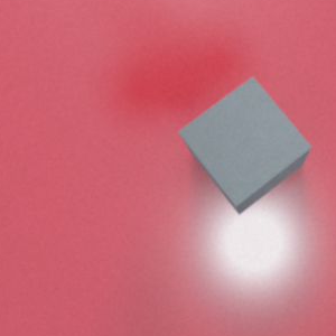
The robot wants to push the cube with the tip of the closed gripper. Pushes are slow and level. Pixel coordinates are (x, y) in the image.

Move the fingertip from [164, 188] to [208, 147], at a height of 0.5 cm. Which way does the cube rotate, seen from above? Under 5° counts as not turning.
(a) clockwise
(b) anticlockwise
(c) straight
a
